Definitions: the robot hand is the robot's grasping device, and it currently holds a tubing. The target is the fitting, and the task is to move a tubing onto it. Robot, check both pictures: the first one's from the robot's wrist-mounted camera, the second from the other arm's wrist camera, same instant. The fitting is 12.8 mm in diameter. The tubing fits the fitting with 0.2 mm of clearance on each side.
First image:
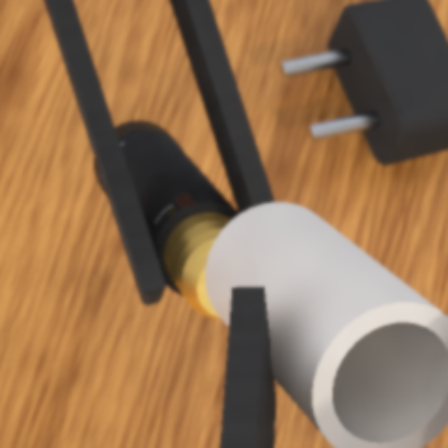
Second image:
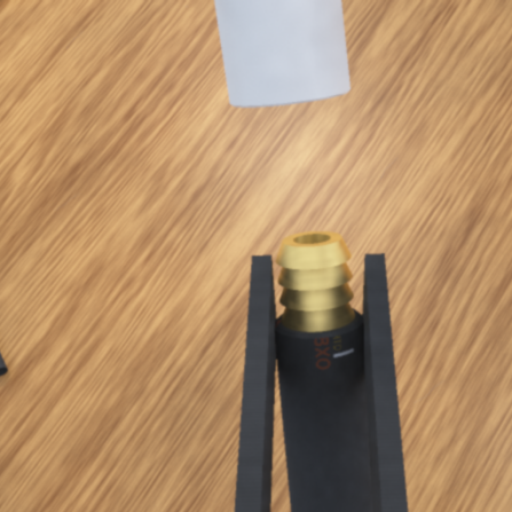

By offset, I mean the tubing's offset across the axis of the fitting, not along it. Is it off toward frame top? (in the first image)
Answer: Yes

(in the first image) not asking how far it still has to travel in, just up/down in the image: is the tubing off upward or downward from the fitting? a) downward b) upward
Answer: b
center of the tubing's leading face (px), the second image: (290, 97)
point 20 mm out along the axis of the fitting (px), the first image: (273, 341)
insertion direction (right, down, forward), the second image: [0.07, 0.95, 0.31]
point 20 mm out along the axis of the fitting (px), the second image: (302, 117)
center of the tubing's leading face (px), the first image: (272, 269)
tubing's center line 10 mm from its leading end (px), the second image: (281, 25)

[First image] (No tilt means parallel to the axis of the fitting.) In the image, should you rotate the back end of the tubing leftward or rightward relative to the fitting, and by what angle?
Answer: Leftward, 2°

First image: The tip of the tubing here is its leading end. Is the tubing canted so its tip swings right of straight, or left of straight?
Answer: Left
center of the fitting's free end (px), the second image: (312, 238)
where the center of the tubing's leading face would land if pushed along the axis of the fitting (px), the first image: (220, 209)
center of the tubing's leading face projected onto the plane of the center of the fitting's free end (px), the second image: (303, 259)
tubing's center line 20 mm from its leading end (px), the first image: (333, 326)
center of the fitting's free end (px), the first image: (231, 286)

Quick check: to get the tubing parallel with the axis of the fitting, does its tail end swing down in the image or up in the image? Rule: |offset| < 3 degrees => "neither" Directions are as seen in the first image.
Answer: neither

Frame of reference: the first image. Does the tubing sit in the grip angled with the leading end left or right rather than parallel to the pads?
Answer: left
